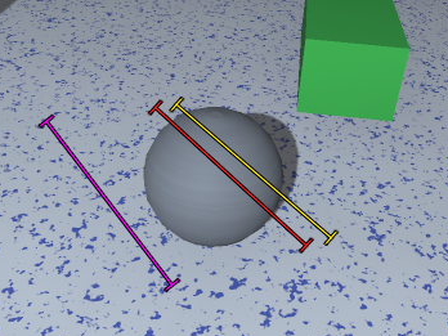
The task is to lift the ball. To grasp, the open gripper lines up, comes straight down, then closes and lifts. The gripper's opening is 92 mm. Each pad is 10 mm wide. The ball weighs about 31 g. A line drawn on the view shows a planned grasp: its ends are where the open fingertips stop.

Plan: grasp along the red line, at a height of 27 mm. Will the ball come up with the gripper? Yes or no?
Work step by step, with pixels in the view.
Open fingertips: (155, 107) and (306, 245)
Way in: clear.
The fingers overlap it by 19 mm from their tips.
Width at the pads: 45 mm
Once gripped, the pads press on it about 10° from head-on.
Weight: about 31 g
Center of mass: (214, 177), 2 mm horizontally from the middle of where it's gripped
The pads can hold that.
Answer: Yes
